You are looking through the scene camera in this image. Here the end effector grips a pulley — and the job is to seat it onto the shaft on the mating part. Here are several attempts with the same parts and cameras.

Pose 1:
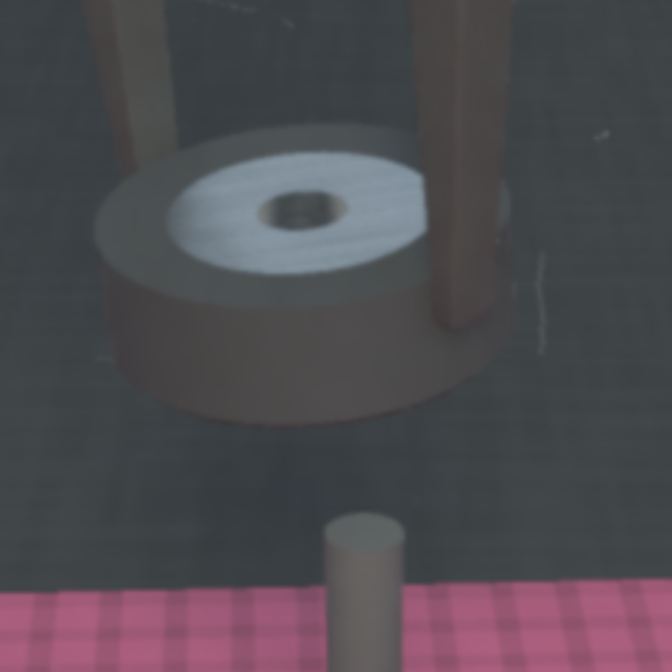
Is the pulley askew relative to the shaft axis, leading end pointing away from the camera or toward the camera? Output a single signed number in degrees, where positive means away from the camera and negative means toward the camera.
+3
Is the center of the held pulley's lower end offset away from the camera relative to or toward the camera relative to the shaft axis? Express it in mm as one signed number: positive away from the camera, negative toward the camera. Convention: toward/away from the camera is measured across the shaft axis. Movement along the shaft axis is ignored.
+6
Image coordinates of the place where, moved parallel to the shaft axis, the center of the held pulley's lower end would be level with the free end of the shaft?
(315, 507)

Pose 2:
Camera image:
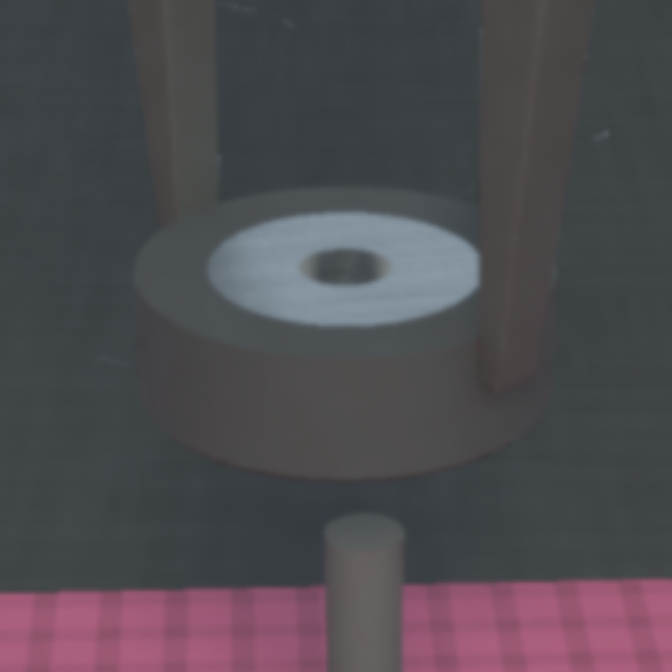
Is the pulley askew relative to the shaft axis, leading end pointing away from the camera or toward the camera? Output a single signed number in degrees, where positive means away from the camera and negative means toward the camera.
0
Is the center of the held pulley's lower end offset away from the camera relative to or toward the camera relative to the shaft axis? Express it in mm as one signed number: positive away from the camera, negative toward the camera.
-2
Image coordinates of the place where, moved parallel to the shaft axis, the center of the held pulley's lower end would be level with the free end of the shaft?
(346, 539)

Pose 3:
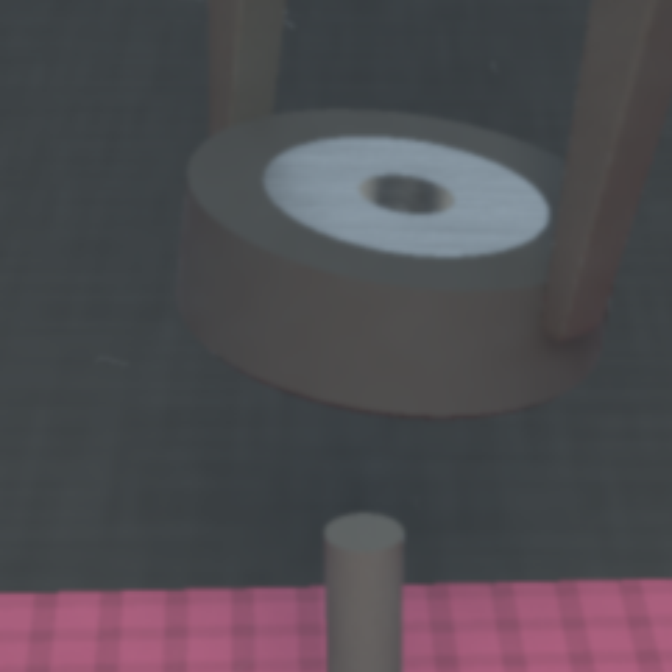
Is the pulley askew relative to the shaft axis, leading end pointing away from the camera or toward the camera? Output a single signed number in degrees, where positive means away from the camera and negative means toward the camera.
+1
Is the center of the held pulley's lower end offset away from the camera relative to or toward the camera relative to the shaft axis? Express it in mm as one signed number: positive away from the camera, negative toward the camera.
-9
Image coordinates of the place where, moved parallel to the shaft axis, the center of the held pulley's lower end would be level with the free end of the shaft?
(388, 569)

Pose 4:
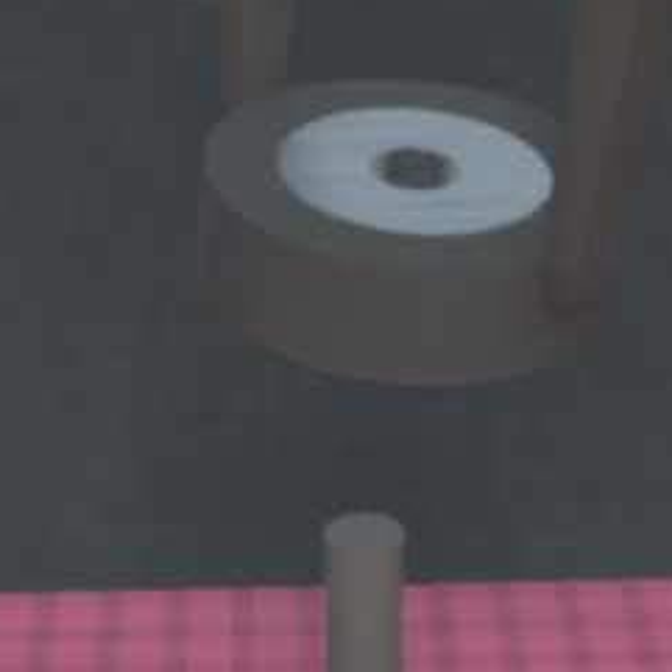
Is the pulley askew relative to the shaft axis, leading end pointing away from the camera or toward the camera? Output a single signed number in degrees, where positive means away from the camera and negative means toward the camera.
+5
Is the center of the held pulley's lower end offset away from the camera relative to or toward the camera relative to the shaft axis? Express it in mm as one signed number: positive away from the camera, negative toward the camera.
+5
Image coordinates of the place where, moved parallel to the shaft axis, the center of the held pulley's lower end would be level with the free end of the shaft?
(402, 512)

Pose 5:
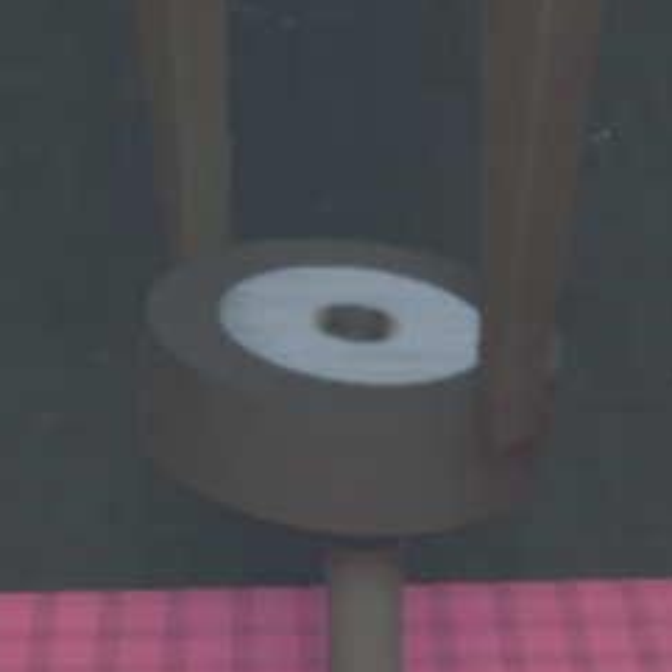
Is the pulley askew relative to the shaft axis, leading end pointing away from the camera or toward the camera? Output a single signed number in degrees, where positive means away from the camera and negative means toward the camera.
-1
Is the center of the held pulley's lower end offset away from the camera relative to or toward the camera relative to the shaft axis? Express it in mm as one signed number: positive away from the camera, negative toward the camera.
-3
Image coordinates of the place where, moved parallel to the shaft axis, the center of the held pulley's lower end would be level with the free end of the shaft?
(343, 544)

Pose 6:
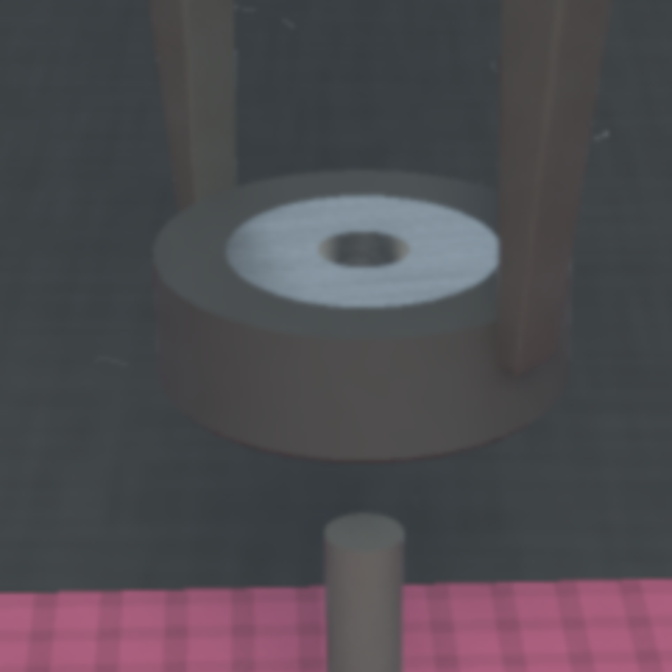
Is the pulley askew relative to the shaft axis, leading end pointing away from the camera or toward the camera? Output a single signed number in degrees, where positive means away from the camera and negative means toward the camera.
0
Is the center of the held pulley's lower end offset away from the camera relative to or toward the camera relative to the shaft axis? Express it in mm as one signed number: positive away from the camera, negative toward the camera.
0
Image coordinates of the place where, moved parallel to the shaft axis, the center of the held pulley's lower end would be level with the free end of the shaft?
(364, 532)

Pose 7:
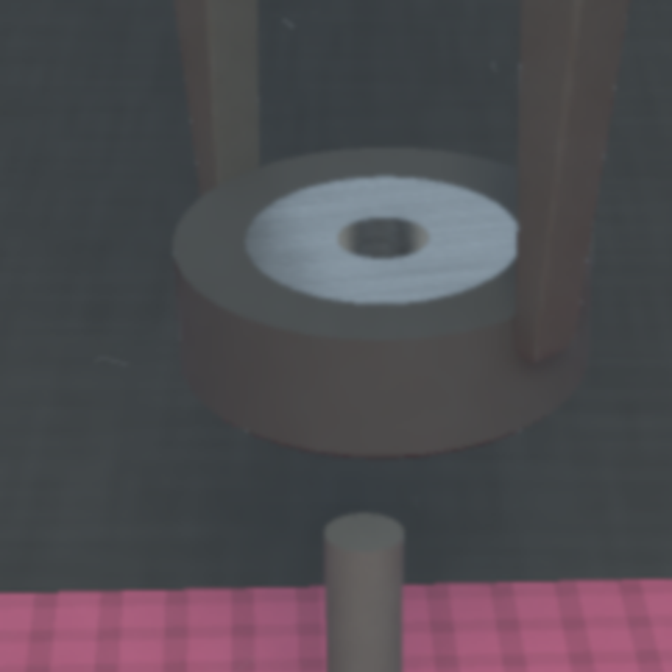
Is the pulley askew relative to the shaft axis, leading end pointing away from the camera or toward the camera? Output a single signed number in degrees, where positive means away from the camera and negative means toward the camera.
+4
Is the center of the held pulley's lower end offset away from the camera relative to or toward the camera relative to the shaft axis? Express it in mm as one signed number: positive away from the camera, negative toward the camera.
+2
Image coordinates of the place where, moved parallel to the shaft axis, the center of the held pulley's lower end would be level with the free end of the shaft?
(384, 523)

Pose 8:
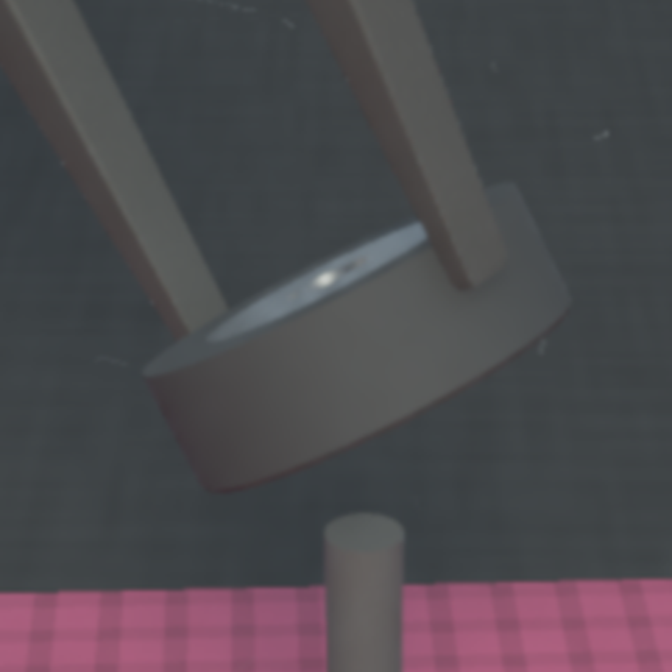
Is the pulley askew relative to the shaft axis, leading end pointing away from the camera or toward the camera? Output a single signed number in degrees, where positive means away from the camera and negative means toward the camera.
-17
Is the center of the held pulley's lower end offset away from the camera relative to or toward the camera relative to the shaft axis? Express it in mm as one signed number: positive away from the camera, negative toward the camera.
-4
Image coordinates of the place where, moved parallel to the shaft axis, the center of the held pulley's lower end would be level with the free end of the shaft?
(387, 549)
